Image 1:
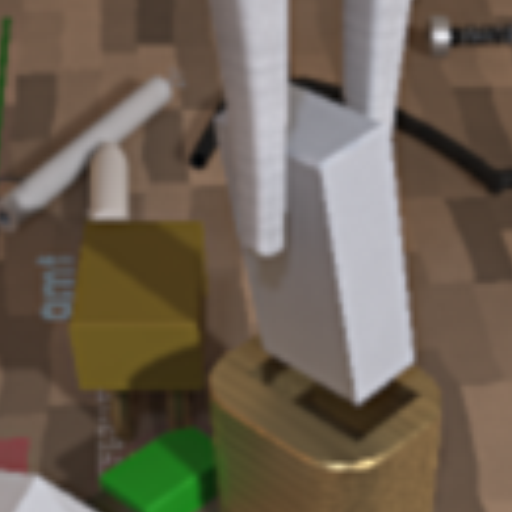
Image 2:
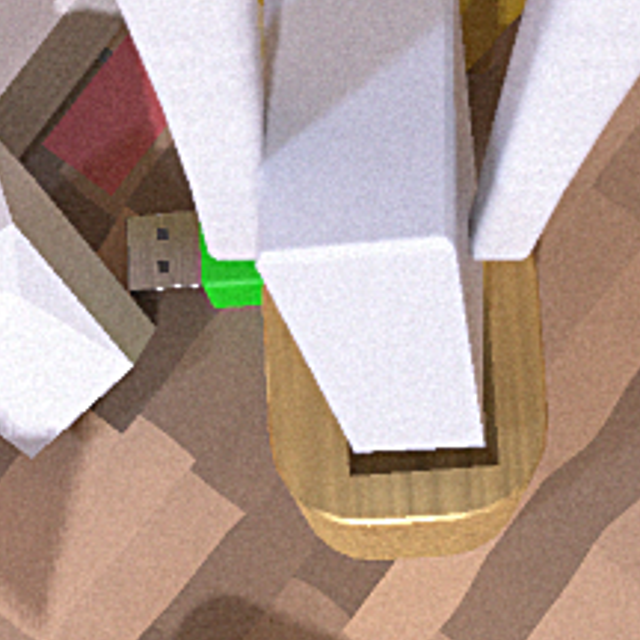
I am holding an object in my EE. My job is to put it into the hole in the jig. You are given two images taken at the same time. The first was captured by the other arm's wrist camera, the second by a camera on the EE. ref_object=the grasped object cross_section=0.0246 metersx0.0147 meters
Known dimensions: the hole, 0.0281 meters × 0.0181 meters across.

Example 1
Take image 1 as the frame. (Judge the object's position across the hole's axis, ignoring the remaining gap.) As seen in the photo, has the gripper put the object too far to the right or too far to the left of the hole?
It has put it too far to the right.
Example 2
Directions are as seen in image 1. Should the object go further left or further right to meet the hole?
left
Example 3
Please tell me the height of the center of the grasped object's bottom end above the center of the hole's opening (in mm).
6.5 mm
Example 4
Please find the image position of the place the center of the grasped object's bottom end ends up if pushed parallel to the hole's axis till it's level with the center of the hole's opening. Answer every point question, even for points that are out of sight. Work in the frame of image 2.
(419, 365)
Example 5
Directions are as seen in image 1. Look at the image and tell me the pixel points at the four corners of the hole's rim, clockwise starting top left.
(246, 373), (311, 330), (421, 395), (357, 442)
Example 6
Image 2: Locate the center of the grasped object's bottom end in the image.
(419, 348)
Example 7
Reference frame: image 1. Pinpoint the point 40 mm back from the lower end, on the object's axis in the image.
(306, 161)
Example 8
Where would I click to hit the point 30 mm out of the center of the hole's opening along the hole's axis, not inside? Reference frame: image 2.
(417, 260)
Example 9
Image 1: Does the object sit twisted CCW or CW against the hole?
It sits twisted 3° CW.
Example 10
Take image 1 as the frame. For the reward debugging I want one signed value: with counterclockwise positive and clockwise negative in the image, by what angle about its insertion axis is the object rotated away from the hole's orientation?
-3°
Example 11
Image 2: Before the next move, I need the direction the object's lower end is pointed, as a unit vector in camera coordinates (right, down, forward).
[0.21, 0.16, 0.96]
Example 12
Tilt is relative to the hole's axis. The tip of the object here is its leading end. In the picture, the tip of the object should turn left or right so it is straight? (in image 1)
left
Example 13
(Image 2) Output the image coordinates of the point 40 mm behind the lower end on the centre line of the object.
(368, 153)
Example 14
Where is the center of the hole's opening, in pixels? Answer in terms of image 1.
(333, 384)
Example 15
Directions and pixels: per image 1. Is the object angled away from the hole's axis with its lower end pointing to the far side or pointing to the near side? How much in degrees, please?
Far side, 1°
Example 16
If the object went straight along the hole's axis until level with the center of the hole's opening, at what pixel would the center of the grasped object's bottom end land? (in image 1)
(338, 386)
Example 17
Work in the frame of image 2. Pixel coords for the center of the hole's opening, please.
(416, 357)
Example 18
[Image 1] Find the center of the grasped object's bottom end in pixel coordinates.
(338, 358)
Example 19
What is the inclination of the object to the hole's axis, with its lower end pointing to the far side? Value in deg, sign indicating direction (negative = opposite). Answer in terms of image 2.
-5
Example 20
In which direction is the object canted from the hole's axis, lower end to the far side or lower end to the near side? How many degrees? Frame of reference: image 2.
Near side, 5°
